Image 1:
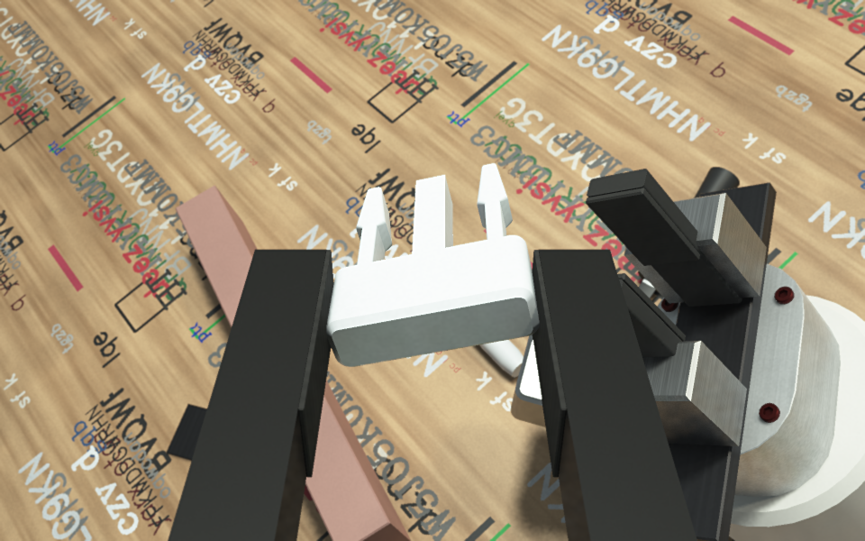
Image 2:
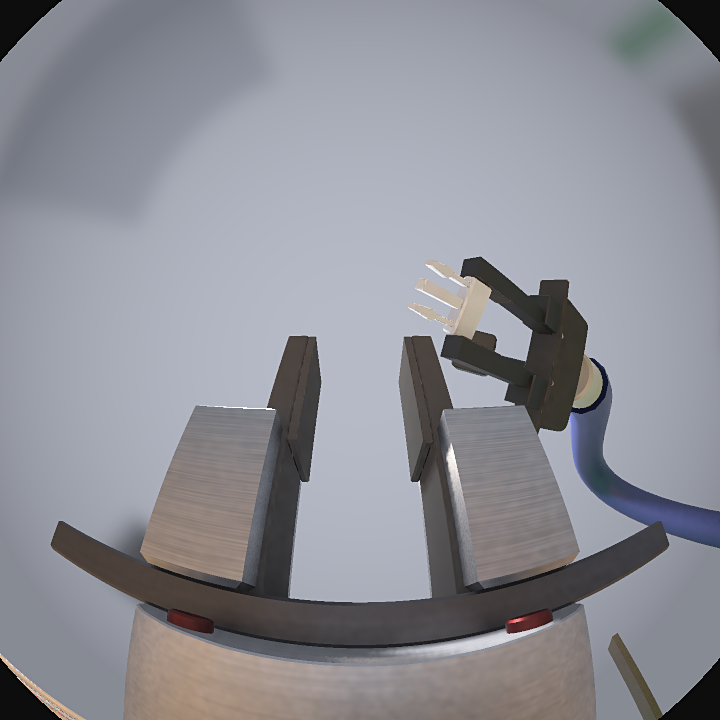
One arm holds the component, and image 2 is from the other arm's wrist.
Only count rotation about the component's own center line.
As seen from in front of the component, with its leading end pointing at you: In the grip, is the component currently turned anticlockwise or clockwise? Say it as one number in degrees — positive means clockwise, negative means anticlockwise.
14
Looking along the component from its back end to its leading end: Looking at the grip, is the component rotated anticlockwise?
yes
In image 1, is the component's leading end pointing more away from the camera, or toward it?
away
